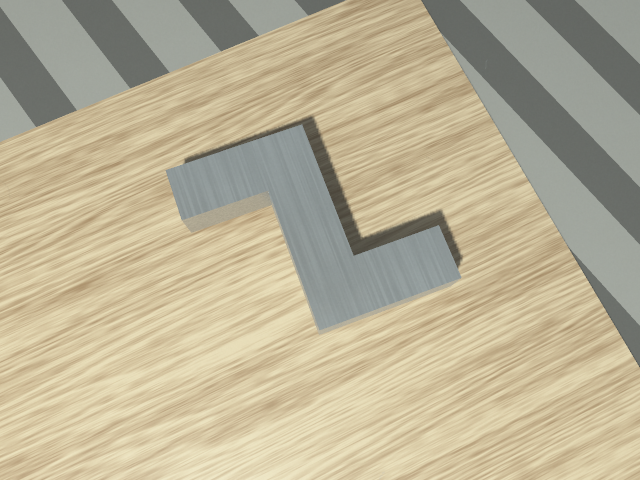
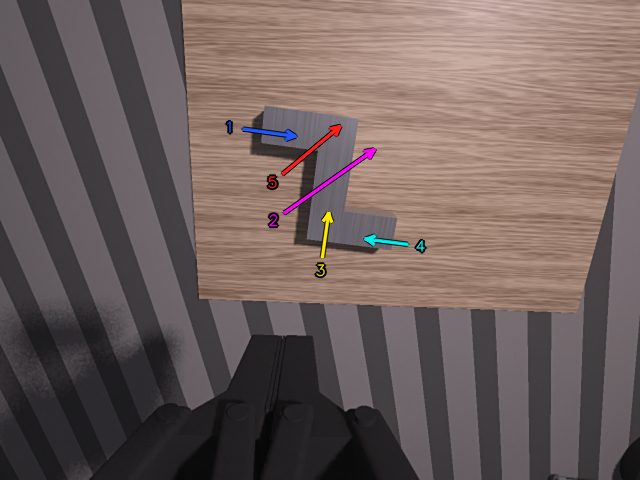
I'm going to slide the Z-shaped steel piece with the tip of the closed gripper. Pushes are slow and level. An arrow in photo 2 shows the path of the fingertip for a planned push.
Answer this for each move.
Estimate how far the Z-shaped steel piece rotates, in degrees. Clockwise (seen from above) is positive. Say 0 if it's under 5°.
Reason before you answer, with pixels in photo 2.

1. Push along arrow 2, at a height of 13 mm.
Center of mass: (331, 179)
Path: (284, 212) to (373, 150)
The line of the push goes through the center of mass.
The fingertip meets that side 43° from head-on, so it slides along it, and the force ends up right of the center of mass.
That turns it counterclockwise.
Answer: -7
